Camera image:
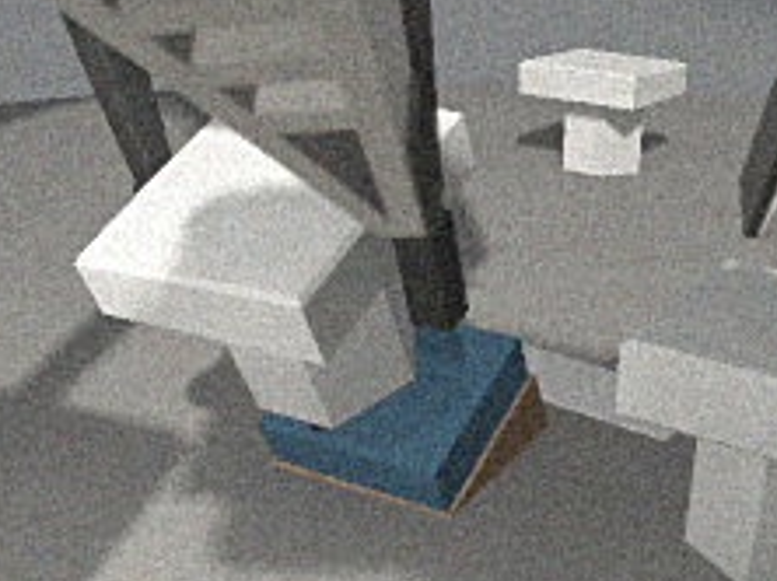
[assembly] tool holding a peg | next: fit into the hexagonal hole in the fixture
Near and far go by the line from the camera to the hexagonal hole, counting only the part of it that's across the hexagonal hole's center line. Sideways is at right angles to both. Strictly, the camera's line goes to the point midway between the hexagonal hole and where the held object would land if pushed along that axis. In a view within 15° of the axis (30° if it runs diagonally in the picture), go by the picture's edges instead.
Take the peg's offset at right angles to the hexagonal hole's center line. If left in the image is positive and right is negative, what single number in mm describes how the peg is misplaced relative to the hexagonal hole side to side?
+7.3 mm
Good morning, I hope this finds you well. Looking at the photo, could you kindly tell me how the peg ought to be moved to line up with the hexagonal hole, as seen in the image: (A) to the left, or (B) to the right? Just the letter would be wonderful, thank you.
B
